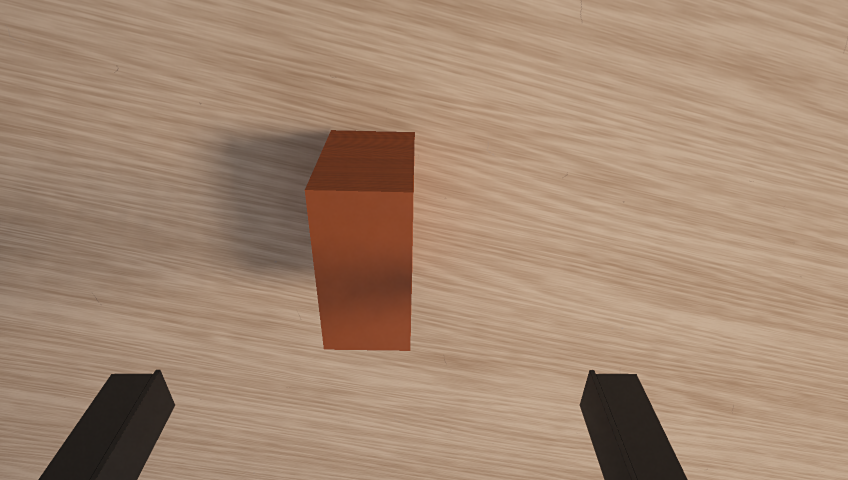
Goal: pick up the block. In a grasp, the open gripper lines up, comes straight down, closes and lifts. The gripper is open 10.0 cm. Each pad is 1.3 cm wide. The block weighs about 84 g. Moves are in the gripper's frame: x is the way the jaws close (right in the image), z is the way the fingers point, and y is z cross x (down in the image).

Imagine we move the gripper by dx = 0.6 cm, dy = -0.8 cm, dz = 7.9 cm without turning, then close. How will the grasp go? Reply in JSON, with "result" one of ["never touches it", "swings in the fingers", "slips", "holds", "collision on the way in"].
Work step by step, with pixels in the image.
Open fingertips: (272, 201) and (542, 202)
Their height above the table: 1.3 cm
Way in: clear.
The fingers overlap it by 3.5 cm from their tips.
Width at the pads: 3.0 cm
Once gripped, the pads press on it head-on.
Weight: about 84 g
Center of mass: (370, 238), 0.9 cm horizontally from the middle of where it's gripped
The pads can hold that.
Answer: {"result": "holds"}

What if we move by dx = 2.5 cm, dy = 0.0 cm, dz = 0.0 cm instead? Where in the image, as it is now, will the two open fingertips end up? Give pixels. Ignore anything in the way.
(271, 387) and (684, 387)

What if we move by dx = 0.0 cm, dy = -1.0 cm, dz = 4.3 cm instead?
(222, 251) and (549, 252)

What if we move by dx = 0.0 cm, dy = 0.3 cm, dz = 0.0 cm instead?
(171, 394) and (581, 394)
